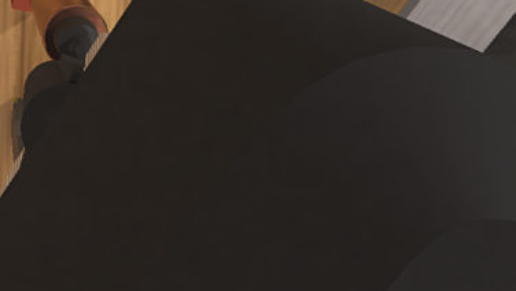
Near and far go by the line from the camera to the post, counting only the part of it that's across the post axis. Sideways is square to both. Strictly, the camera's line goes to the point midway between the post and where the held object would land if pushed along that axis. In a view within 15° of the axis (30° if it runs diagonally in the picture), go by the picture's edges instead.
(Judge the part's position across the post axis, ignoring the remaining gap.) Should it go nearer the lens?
Yes
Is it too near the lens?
No
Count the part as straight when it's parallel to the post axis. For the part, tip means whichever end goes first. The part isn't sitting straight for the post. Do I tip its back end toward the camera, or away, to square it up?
Away
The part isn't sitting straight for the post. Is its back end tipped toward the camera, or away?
Toward
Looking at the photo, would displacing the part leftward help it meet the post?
No
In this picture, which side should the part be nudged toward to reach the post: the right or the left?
It should be nudged toward the right.
